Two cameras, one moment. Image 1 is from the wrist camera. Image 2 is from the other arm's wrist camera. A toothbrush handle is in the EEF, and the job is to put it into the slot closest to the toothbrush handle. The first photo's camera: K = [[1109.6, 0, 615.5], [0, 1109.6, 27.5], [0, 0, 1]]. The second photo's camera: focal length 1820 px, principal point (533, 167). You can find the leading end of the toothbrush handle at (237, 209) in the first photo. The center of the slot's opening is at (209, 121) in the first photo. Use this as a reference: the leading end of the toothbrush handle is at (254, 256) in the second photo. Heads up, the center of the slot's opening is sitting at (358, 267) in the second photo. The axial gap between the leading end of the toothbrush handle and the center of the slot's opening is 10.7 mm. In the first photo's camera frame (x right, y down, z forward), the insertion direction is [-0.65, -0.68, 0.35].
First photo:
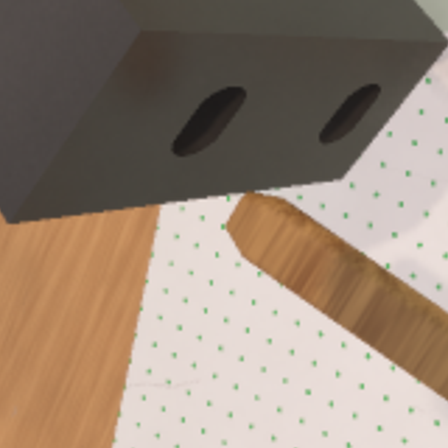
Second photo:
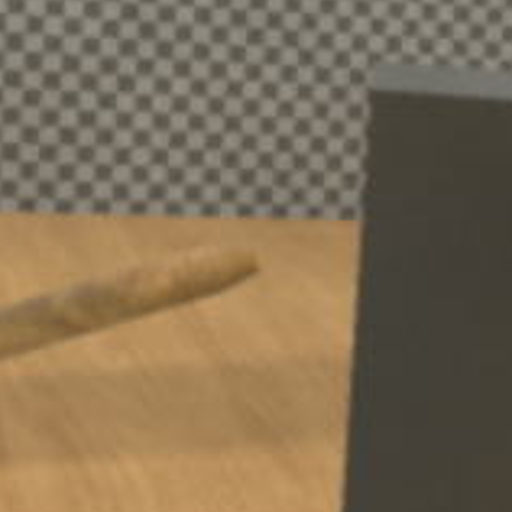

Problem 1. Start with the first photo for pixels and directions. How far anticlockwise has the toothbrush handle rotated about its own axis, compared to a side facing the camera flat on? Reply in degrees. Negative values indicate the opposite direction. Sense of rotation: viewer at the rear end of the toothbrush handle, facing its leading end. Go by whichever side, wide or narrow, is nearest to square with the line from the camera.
32

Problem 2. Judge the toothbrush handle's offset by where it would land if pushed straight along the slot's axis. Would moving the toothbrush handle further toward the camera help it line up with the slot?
Yes

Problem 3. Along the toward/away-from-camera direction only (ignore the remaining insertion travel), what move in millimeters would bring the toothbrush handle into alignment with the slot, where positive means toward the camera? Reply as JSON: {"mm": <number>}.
{"mm": 3.5}

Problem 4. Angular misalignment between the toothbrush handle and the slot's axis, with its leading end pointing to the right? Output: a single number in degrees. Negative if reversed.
-18

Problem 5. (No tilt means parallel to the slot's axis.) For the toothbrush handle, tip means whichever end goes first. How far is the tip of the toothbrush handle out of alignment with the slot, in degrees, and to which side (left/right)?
18 degrees, left

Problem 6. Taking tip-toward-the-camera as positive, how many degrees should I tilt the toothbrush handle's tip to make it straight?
-12 degrees
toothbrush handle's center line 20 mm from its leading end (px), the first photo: (366, 300)
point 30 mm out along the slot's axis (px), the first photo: (341, 301)
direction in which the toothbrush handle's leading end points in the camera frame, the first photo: [-0.83, -0.56, 0.05]
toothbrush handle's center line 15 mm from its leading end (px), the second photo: (111, 300)
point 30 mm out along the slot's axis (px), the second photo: (55, 247)
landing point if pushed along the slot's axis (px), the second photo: (359, 263)
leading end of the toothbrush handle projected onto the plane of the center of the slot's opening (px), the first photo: (193, 148)
